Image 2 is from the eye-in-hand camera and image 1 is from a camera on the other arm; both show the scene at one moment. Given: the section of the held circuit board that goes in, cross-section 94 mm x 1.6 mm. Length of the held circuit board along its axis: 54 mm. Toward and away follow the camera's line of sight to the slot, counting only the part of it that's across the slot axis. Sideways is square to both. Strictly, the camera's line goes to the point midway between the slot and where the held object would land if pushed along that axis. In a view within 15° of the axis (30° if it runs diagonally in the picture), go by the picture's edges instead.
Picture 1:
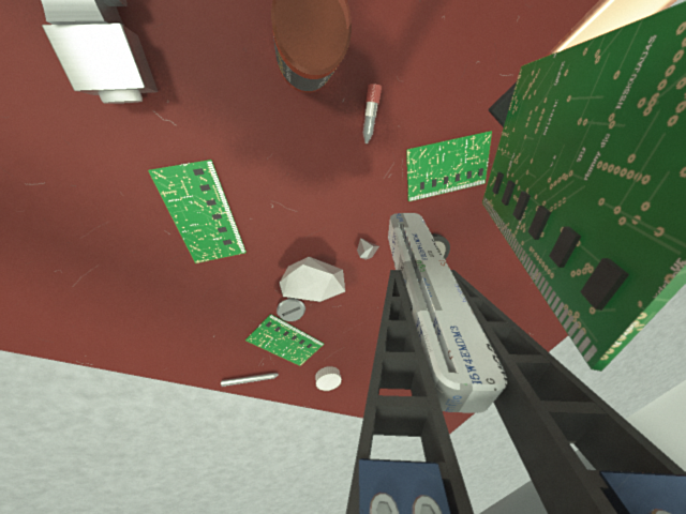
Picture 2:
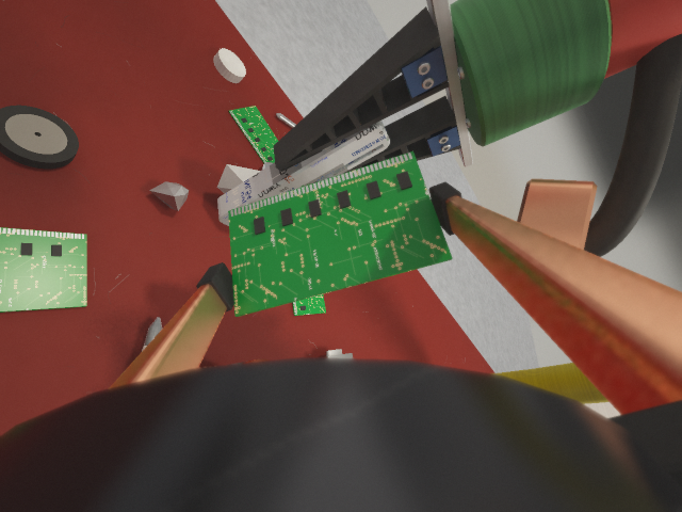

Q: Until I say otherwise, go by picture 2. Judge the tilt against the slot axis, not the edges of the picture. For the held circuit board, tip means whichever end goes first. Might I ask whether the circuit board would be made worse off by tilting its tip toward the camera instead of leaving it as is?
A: Yes

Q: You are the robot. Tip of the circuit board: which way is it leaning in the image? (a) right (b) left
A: a

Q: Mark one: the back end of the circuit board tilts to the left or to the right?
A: left

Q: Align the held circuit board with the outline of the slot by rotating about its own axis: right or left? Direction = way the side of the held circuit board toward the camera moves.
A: Left

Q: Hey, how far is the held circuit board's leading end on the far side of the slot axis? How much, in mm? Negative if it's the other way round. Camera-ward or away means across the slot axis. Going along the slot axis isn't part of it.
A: -29.4
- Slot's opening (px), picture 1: (417, 271)
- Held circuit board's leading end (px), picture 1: (513, 248)
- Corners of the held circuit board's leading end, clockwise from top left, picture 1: (482, 204), (486, 204), (593, 360), (583, 359)
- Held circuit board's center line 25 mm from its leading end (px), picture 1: (544, 172)
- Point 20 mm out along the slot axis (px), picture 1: (425, 232)
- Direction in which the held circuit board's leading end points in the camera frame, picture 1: [0.05, 0.84, 0.54]
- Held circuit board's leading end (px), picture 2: (316, 183)
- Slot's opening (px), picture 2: (311, 185)
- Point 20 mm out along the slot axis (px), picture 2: (319, 213)
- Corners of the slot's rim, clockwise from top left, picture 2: (252, 218), (379, 146), (380, 148), (255, 219)
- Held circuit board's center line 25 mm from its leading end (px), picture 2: (326, 228)
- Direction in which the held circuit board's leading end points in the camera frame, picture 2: [-0.20, -0.90, 0.38]
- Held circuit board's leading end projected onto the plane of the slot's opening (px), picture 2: (307, 149)
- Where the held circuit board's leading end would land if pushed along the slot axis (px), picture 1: (491, 293)

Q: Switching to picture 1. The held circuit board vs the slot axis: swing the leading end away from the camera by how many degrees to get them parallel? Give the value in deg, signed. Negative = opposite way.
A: 3

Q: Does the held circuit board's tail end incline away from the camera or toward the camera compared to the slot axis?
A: Away
